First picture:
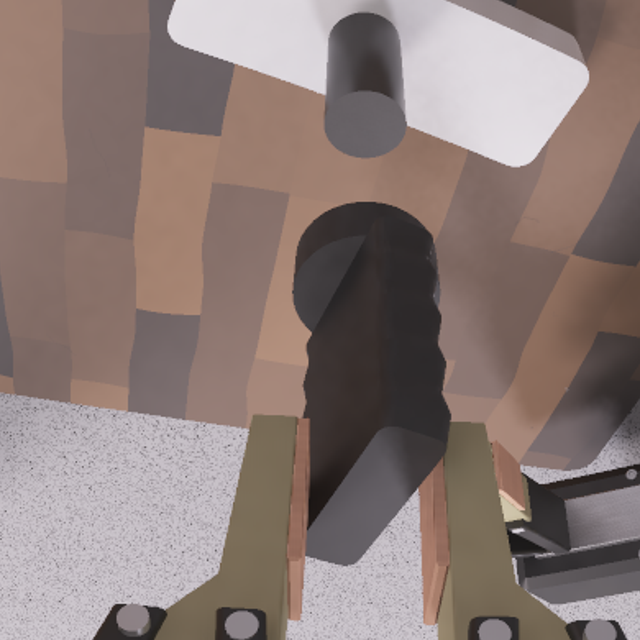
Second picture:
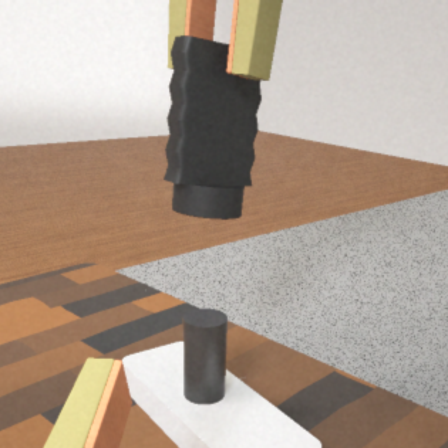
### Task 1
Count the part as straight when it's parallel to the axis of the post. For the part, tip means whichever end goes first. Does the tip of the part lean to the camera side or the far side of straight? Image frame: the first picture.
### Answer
It leans to the far side, by 7°.

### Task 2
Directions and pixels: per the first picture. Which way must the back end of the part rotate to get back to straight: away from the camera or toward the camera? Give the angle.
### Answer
Away from the camera, 7°

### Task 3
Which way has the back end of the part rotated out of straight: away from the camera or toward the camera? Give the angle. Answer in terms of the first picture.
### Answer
Toward the camera, 7°
